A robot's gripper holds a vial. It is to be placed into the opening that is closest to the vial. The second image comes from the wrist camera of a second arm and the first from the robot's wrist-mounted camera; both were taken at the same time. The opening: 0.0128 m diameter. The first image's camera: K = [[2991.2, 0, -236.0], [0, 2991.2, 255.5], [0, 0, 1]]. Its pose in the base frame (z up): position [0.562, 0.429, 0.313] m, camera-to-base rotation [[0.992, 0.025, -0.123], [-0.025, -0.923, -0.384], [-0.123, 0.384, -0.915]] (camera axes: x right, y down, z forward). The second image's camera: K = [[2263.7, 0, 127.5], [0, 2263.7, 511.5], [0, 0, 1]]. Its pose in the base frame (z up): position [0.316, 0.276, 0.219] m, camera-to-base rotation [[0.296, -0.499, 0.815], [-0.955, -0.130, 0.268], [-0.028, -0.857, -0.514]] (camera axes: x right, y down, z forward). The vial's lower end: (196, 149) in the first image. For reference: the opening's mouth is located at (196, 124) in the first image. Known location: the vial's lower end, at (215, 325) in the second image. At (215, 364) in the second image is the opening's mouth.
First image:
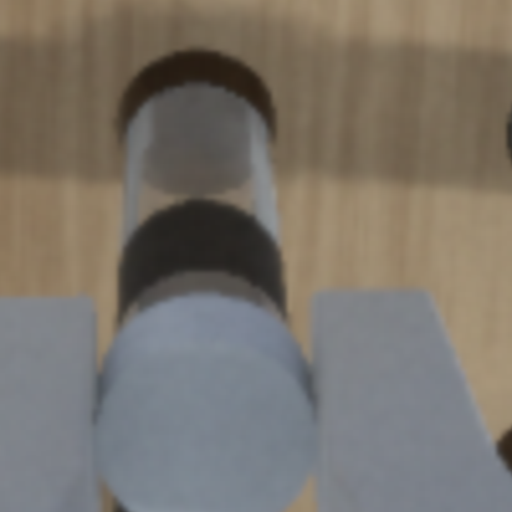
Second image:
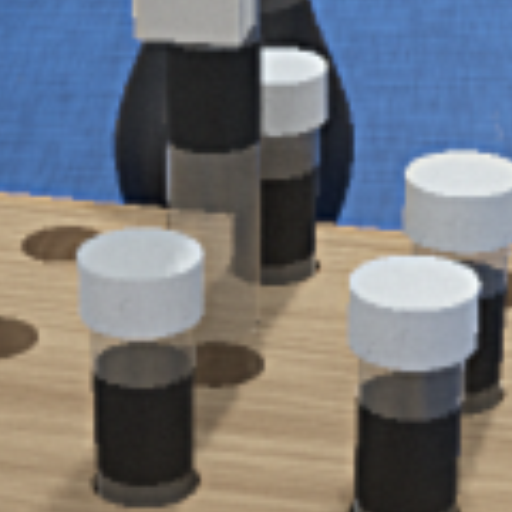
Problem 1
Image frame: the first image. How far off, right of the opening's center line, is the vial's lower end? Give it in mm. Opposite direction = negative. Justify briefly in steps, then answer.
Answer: Tip at (196, 149), opening at (196, 124)
Gap along the axis ≈ 5.6 mm
Pushed straight in, it lands at (196, 125)
Its miss has a component of 0.0 px left
Scale that way ≈ 12.59 px/mm
Offset = 0.0 / 12.59 = 0.0 mm
So: 0.0

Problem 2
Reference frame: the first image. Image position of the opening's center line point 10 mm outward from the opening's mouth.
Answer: (197, 169)

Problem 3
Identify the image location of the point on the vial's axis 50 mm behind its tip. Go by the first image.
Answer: (205, 426)

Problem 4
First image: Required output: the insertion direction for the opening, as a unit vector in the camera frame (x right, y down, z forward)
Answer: [0.12, -0.38, 0.92]

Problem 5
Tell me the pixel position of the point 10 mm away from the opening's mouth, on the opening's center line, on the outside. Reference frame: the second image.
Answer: (214, 293)

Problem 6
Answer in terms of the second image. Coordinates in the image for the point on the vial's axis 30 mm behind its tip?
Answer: (213, 100)

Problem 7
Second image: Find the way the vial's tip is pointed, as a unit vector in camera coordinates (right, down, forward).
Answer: [0.03, 0.86, 0.51]

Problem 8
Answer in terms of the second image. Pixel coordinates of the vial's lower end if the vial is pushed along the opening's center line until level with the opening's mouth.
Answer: (215, 364)
